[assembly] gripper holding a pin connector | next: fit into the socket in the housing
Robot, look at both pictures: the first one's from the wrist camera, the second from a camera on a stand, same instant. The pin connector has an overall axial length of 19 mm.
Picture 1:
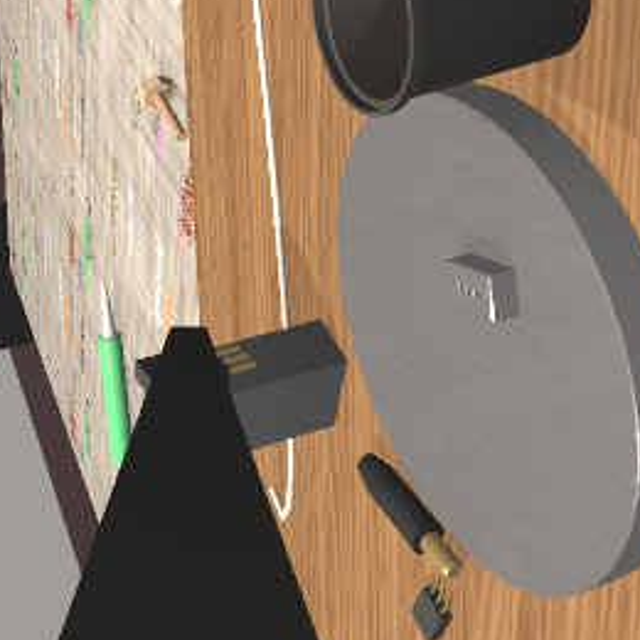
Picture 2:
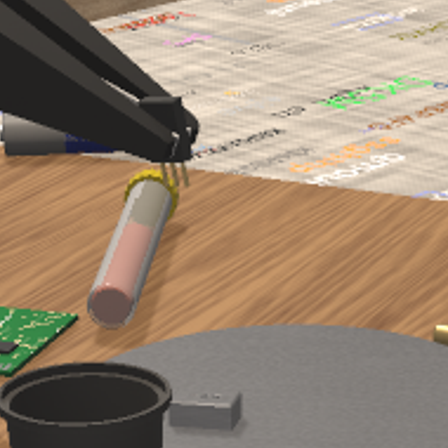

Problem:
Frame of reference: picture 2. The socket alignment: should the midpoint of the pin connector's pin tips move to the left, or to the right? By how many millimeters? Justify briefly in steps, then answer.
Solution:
Leading end at (177, 186), socket at (204, 395)
Gap along the axis ≈ 47.1 mm
Pushed straight in, it lands at (185, 395)
Its miss has a component of 19.8 px to the left
Scale that way ≈ 4.62 px/mm
Offset = 19.8 / 4.62 = 4.3 mm
Answer: right, 4.3 mm

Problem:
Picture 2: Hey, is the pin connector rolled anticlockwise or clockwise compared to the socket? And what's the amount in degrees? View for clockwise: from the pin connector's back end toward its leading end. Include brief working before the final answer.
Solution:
Across its leading end, its midline runs from (165, 186) to (188, 186)
Matched to the socket, that would run from (164, 187) to (190, 185)
So it's rolled about 17° clockwise
Answer: clockwise, 17°

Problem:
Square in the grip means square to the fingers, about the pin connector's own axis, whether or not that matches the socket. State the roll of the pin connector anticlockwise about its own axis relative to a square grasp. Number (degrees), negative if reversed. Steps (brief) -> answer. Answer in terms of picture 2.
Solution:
Across its leading end, its midline runs from (165, 186) to (188, 186)
Square in the fingers, that would run from (165, 186) to (188, 186)
So it's rolled about 0°
Answer: 0
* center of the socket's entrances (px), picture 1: (467, 290)
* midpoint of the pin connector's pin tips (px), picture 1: (247, 355)
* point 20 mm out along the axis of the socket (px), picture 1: (374, 315)
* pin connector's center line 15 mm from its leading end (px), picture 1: (169, 377)
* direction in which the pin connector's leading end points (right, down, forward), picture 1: [0.87, -0.11, 0.47]
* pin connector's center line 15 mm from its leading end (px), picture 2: (163, 118)
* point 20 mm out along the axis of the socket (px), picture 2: (201, 308)
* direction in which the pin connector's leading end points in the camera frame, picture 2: [0.16, 0.90, 0.40]
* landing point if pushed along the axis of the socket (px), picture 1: (481, 292)
